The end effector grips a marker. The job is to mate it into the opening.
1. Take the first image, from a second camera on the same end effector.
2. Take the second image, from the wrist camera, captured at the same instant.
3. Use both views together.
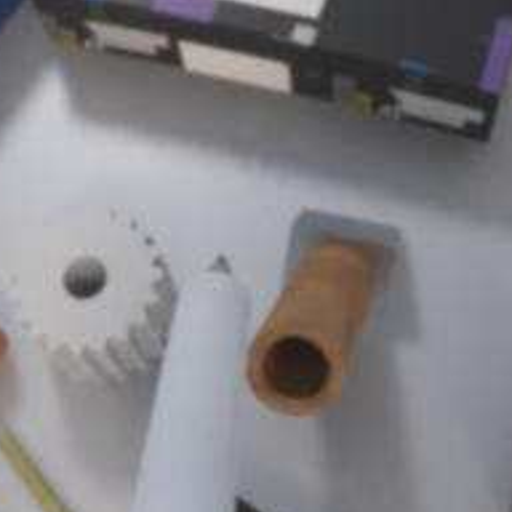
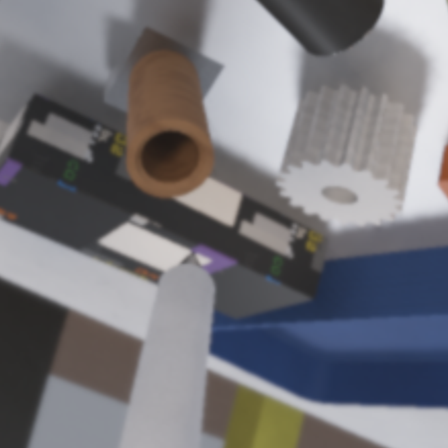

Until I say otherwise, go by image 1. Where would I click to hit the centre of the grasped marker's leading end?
[222, 257]
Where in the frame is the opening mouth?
[293, 370]
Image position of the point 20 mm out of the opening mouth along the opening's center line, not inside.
[271, 419]
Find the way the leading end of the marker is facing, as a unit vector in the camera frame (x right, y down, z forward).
[-0.04, -0.54, 0.84]
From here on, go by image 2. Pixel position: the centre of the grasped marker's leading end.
[192, 253]
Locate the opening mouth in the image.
[170, 159]
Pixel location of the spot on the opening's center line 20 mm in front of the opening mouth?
[174, 204]
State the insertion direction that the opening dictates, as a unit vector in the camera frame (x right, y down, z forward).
[-0.17, -0.67, 0.72]
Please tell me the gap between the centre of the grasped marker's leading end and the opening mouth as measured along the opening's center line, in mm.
0
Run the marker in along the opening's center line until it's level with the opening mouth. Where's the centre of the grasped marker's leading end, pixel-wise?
[192, 253]
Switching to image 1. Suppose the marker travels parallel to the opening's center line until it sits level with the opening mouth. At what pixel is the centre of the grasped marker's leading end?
[222, 257]
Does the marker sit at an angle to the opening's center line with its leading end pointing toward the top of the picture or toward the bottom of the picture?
up
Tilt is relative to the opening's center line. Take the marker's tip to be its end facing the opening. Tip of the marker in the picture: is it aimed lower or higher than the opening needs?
higher
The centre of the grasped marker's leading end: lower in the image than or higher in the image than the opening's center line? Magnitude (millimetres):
21 mm higher
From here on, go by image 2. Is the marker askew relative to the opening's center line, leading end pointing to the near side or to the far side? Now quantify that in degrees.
10.2° to the far side
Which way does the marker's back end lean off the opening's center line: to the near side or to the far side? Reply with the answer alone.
near side
